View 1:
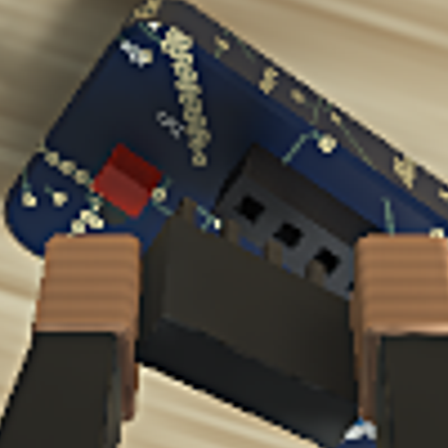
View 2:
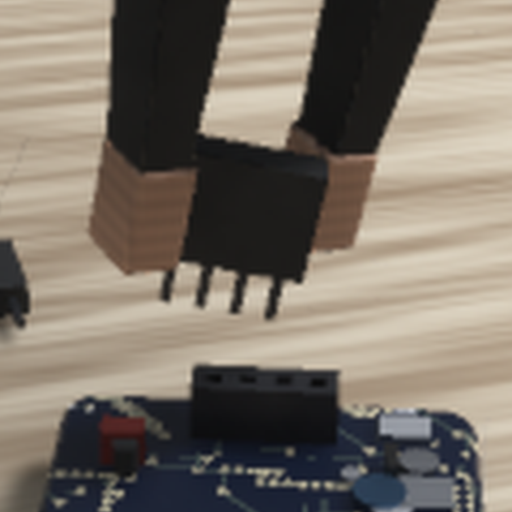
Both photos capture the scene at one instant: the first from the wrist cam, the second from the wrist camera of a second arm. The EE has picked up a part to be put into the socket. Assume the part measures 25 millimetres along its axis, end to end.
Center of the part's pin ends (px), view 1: (250, 236)
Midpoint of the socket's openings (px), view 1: (306, 249)
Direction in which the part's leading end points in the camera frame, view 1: [0.03, -0.56, 0.83]
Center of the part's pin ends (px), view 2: (217, 308)
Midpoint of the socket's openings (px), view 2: (266, 378)
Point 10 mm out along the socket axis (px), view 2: (267, 319)
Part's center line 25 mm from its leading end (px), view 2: (252, 153)
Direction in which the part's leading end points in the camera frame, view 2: [-0.24, 0.79, 0.56]
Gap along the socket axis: 10.0 mm
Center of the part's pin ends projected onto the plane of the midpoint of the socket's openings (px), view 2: (216, 367)
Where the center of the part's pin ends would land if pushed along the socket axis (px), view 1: (264, 195)
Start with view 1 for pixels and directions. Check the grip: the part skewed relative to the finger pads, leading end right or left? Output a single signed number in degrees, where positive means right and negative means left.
0
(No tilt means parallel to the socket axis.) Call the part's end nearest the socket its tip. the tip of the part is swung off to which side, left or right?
left
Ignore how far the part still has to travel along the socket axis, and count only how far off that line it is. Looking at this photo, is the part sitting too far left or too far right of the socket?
It's sitting too far left.
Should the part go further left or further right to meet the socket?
right
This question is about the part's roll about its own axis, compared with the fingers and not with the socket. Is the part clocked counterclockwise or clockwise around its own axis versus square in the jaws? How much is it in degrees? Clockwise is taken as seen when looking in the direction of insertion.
Clockwise, 30 degrees
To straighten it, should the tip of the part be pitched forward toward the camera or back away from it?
The tip should be pitched back away from the camera.
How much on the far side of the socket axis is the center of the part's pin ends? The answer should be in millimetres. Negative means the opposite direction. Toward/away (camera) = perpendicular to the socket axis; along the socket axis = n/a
-4.8
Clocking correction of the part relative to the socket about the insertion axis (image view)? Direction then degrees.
CW 4 deg
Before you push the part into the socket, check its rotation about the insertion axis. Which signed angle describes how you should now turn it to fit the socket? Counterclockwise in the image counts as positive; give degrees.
-4°
